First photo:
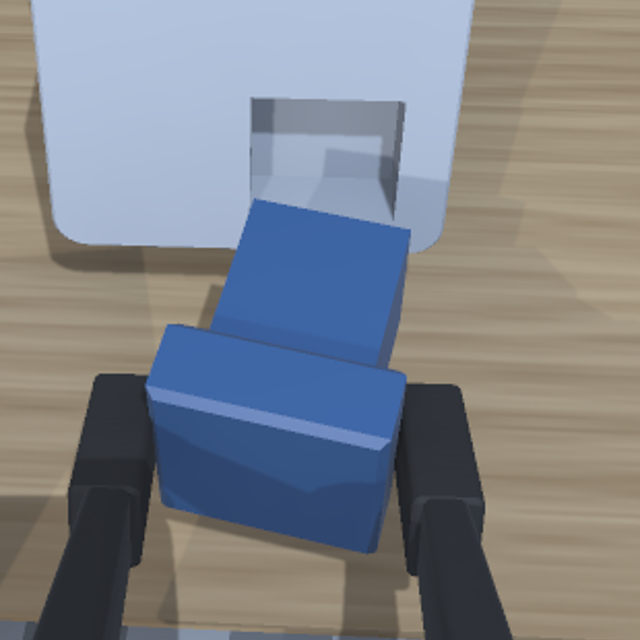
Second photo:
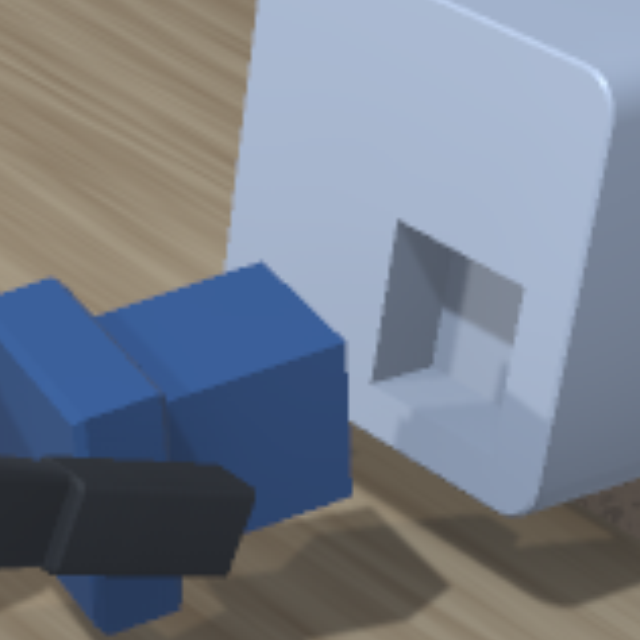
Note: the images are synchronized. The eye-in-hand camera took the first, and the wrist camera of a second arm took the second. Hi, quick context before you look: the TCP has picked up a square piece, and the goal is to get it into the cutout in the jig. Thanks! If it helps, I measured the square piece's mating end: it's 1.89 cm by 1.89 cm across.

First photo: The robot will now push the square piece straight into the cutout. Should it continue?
No. Swing the square piece's back end 14° right and 12° to the near side, pivoting on its tip. Then slide it straight in.

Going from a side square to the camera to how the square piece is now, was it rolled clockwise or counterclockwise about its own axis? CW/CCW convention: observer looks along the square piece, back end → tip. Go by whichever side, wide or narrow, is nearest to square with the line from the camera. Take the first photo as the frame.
Counterclockwise
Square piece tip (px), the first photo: (329, 262)
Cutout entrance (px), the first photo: (324, 161)
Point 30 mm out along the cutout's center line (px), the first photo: (326, 317)
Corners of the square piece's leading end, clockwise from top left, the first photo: (253, 198), (411, 229), (399, 321), (255, 291)
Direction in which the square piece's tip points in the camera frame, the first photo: [0.26, -0.81, 0.53]
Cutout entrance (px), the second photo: (444, 337)
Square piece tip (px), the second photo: (307, 378)
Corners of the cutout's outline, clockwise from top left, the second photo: (397, 219), (524, 287), (492, 456), (370, 384)
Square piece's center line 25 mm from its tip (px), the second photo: (91, 451)
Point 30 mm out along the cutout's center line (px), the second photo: (232, 397)
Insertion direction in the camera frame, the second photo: [0.82, -0.30, 0.48]
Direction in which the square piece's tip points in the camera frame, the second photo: [0.92, -0.34, 0.18]
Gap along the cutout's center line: 20.2 mm
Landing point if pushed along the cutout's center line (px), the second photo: (447, 338)
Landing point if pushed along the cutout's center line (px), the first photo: (327, 161)

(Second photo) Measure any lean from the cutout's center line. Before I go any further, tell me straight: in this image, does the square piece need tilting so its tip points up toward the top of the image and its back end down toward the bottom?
No

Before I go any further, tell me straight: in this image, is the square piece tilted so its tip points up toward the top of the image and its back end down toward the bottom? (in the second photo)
Yes
